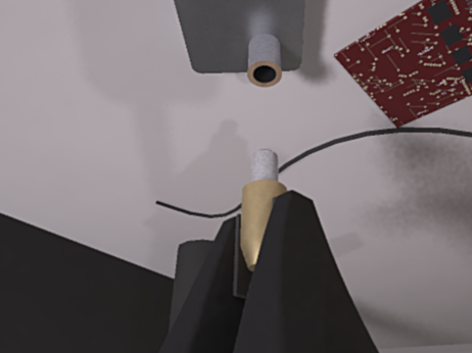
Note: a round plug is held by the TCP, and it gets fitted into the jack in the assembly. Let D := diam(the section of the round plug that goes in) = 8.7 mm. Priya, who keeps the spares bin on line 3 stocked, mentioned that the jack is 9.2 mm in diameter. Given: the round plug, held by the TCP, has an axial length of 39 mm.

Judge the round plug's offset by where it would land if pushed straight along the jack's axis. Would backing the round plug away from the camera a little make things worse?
No
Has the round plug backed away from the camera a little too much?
No
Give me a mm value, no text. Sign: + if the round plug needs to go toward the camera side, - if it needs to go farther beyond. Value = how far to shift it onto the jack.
-4.3
